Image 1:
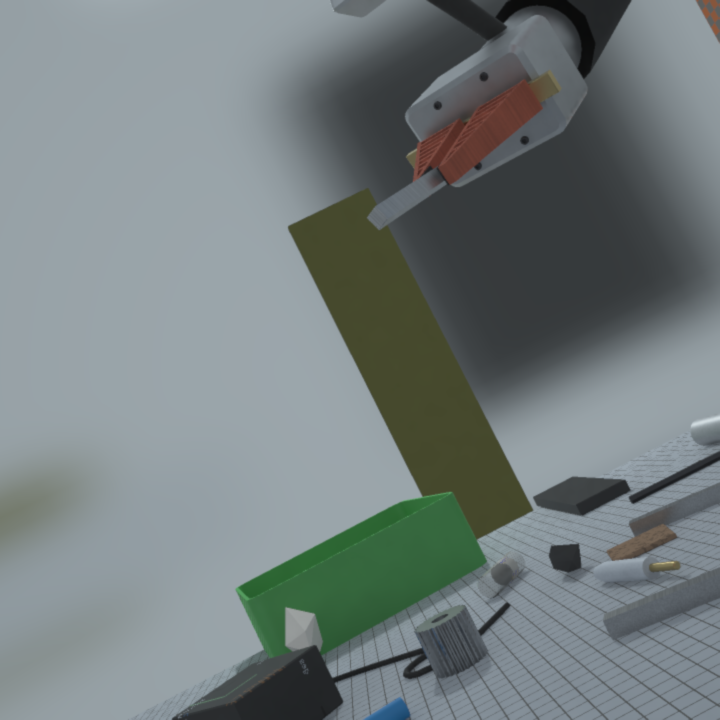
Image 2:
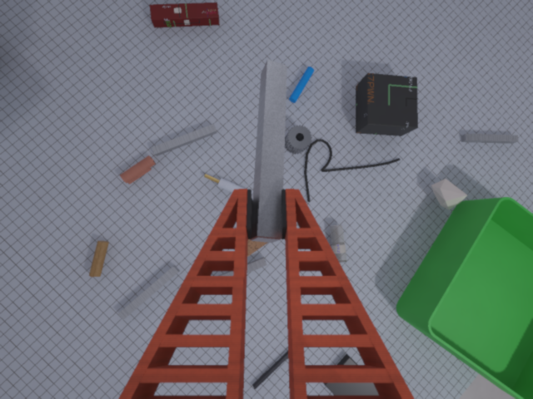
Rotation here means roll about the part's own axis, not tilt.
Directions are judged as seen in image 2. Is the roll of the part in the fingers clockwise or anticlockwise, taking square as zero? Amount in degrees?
clockwise, 19 degrees
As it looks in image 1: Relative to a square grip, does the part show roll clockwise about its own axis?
no
